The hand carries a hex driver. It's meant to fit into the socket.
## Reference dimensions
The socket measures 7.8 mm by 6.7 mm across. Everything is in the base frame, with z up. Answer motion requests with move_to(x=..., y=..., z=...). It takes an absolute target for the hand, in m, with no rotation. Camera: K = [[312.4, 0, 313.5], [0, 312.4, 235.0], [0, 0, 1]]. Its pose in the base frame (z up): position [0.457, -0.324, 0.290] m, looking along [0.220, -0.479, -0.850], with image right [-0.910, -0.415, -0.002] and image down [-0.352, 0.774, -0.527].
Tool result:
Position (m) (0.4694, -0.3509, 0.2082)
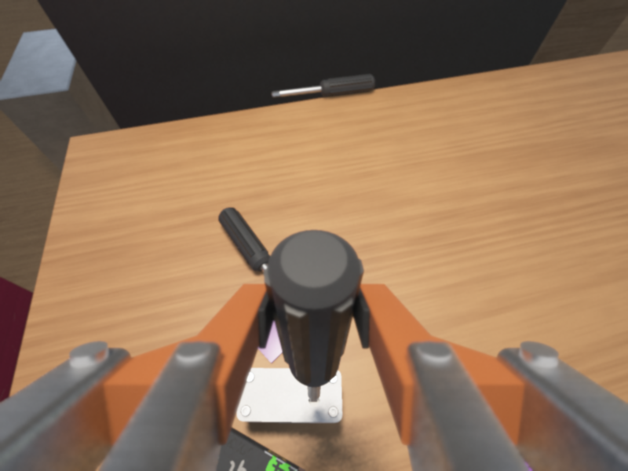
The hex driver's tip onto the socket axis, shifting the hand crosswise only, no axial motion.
move_to(x=0.4695, y=-0.3510, z=0.2082)
